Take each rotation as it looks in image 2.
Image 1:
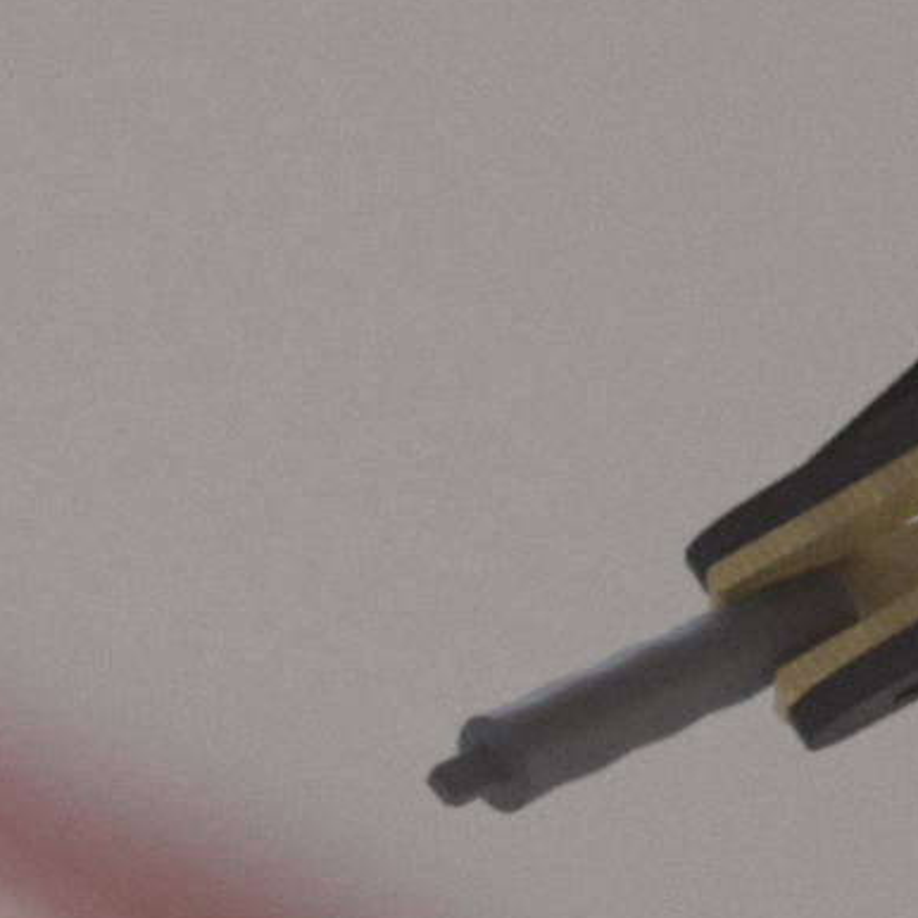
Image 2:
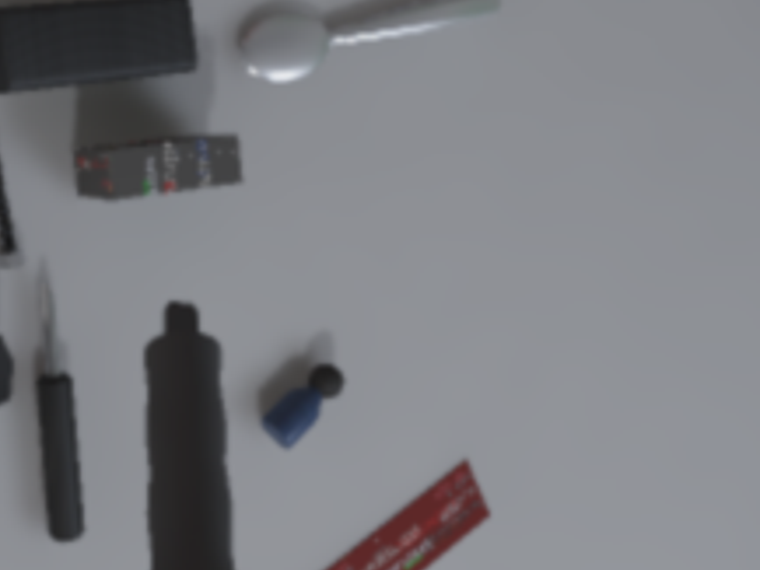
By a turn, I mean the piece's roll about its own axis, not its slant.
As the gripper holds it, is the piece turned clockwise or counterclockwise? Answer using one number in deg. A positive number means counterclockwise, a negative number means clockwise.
-12

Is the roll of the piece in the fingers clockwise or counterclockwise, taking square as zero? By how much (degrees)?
Clockwise, 12°

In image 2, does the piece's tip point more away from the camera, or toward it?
Away
